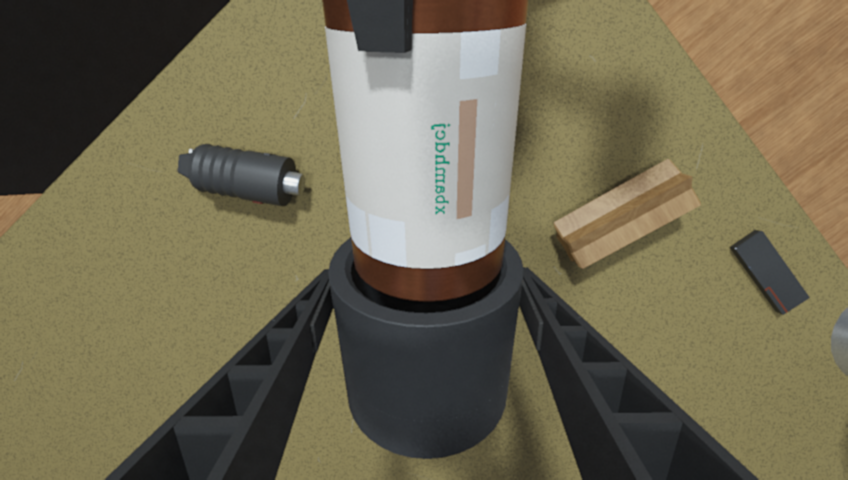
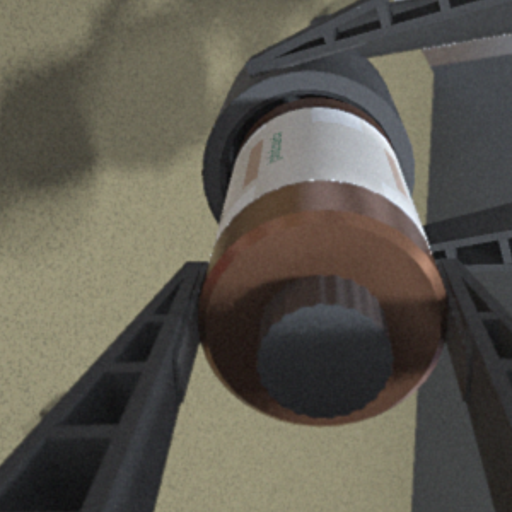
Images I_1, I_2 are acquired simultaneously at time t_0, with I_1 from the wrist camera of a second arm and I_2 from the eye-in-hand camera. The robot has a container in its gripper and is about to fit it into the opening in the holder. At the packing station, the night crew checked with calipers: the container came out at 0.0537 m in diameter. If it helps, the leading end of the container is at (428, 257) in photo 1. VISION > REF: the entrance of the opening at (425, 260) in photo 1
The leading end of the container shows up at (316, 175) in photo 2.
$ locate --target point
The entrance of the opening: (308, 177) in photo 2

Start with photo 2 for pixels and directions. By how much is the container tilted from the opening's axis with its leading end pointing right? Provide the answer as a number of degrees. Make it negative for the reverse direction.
-1
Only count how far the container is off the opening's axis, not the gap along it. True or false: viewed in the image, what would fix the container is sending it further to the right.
False
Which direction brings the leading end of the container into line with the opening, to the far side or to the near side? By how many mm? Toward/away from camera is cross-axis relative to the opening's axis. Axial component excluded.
1.8 mm to the far side
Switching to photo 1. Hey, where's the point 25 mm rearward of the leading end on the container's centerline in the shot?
(427, 196)
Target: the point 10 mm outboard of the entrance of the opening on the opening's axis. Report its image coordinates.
(425, 237)
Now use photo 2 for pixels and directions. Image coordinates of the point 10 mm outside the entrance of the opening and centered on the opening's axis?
(308, 187)
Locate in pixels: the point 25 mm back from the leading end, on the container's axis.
(317, 203)
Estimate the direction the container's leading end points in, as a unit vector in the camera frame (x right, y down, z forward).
[-0.01, -0.38, 0.93]
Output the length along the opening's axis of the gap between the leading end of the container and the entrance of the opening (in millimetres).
3.0
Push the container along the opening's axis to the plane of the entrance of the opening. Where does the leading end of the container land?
(315, 172)
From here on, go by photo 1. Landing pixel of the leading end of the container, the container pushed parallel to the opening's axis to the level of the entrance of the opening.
(428, 264)
